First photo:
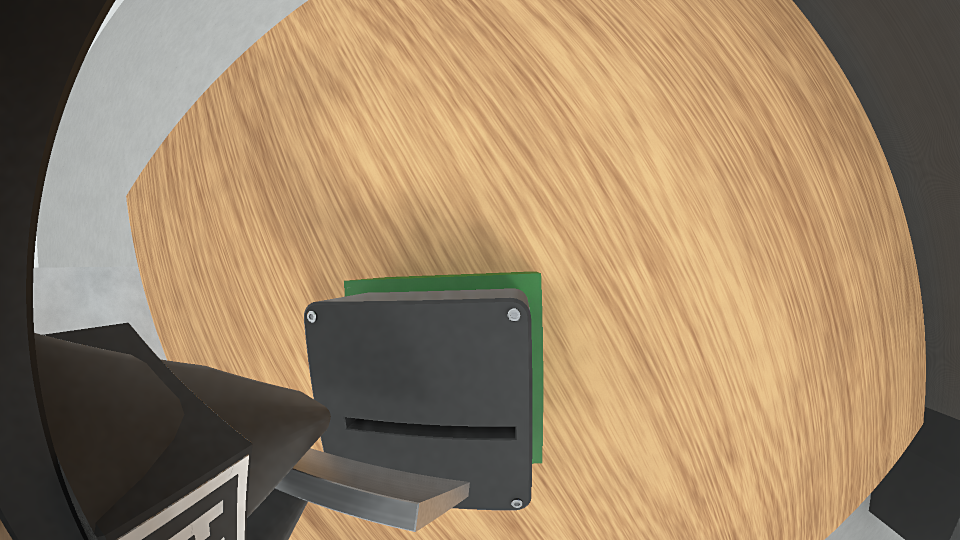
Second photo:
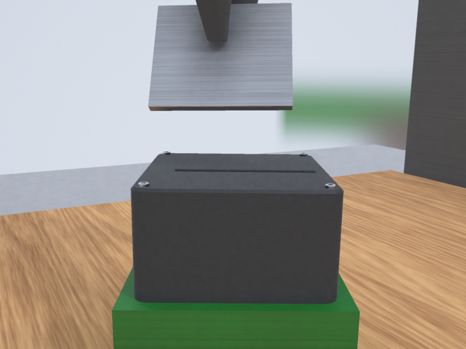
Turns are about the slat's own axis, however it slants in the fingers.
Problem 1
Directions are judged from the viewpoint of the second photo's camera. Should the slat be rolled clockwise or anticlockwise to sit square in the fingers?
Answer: anticlockwise

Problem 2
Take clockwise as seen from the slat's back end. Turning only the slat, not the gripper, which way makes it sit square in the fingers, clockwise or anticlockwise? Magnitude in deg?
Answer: 23 degrees clockwise

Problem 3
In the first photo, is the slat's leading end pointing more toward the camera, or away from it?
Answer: away
